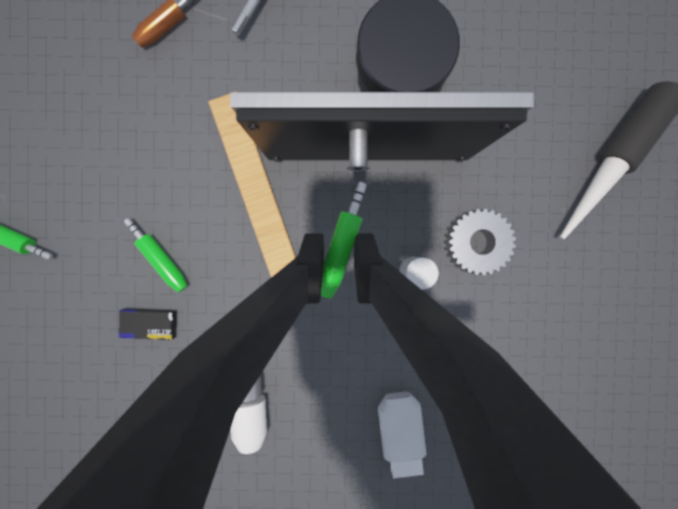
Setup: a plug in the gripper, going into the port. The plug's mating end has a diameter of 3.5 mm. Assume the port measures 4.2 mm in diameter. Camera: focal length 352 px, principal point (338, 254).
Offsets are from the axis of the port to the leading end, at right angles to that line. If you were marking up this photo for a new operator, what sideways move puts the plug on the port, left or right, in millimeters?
Left, 2.0 mm
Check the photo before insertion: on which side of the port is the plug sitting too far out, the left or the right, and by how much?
The right, 2.0 mm
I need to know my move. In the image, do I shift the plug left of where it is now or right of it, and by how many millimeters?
Left of it, 2.0 mm
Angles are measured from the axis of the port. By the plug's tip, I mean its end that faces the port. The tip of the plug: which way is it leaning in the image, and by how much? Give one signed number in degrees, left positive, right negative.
-19°
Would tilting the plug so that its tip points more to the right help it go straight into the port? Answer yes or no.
no
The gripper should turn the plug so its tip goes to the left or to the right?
So the tip goes to the left.
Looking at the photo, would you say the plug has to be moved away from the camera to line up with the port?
Yes
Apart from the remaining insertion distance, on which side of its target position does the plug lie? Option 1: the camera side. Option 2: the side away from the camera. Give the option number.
1
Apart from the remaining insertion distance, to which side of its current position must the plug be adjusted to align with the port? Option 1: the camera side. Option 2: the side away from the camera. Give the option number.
2
